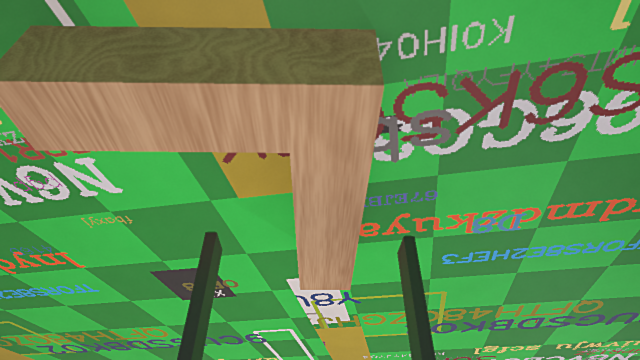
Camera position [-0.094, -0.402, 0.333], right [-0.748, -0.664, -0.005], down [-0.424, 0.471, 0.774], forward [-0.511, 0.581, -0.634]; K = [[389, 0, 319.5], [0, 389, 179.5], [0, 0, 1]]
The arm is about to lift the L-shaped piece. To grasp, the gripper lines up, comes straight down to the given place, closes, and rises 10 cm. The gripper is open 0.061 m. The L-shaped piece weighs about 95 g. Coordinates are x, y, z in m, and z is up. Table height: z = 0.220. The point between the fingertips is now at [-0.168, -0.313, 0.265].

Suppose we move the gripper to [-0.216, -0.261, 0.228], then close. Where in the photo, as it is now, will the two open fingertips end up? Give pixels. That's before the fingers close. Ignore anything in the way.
[260, 246] and [373, 248]

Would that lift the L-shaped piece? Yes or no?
Yes
